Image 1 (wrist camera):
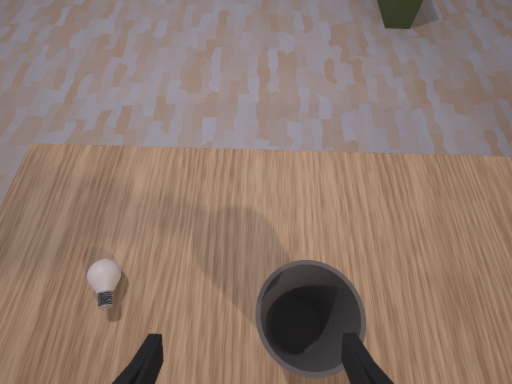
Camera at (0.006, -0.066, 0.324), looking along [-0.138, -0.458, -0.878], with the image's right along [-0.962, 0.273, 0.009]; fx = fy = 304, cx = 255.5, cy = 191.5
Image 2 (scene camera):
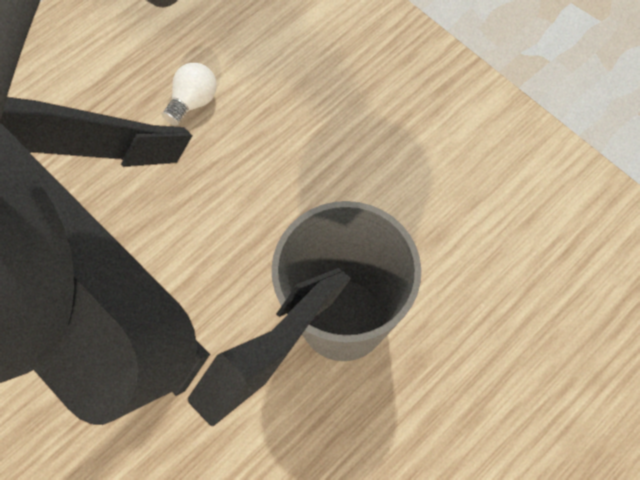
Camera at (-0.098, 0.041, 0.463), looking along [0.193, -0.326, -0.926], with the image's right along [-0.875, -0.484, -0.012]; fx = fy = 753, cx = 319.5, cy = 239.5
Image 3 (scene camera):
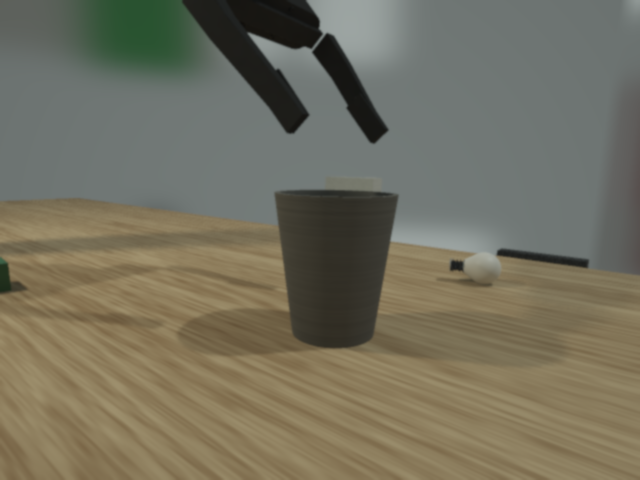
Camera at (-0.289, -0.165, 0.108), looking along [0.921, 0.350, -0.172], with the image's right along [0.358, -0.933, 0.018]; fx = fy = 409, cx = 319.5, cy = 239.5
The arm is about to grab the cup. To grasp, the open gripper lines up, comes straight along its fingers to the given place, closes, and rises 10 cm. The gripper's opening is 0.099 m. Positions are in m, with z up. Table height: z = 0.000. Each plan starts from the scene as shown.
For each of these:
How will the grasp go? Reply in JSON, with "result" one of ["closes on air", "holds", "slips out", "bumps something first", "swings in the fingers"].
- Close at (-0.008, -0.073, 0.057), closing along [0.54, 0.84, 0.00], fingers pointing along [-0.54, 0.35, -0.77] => {"result": "bumps something first"}
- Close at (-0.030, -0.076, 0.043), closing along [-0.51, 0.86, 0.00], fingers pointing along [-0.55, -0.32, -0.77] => {"result": "holds"}
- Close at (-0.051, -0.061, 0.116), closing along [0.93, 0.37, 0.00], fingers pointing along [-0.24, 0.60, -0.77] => {"result": "closes on air"}
